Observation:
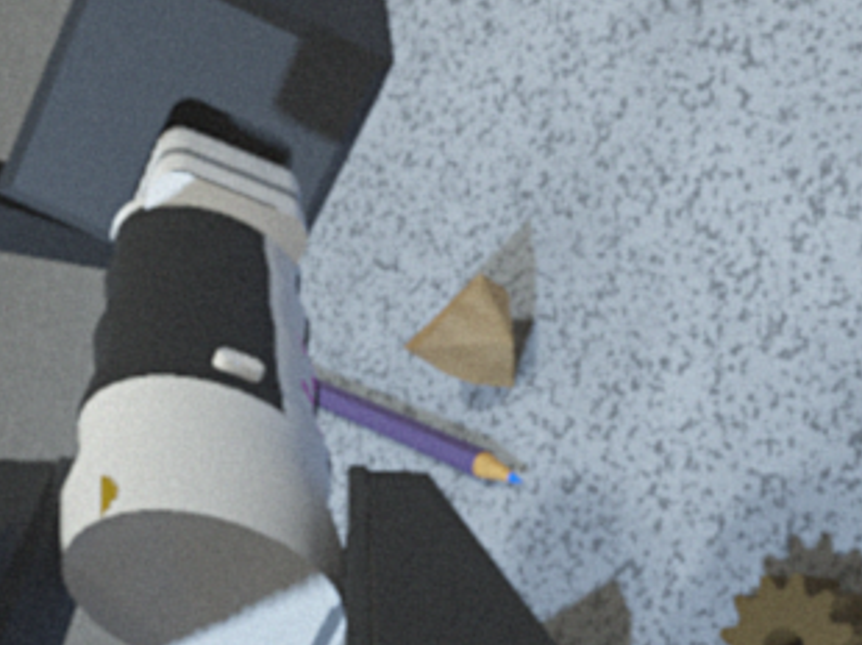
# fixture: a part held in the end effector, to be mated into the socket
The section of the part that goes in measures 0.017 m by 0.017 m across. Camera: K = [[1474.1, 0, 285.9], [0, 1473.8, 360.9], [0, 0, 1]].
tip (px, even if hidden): (208, 205)
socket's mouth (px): (213, 177)
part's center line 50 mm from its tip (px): (207, 384)
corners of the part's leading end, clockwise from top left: (178, 136), (279, 177), (237, 271), (138, 233)
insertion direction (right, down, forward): [0.05, -0.36, 0.93]
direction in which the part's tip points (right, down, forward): [-0.05, -0.40, 0.91]
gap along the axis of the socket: 21 mm
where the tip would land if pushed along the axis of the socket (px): (224, 162)
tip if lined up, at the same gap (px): (196, 222)
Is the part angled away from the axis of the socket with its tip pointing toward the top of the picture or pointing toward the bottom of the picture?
up
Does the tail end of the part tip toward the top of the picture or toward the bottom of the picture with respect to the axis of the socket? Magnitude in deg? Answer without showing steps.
down, 2°
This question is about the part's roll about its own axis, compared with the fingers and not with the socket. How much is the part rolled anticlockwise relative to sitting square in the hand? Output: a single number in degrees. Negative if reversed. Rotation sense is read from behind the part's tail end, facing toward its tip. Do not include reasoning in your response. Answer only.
-23
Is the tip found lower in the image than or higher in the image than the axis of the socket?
higher
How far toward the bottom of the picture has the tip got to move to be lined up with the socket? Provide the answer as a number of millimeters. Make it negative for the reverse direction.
2
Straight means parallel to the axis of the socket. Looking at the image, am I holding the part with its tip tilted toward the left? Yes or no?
Yes
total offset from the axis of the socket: 3 mm
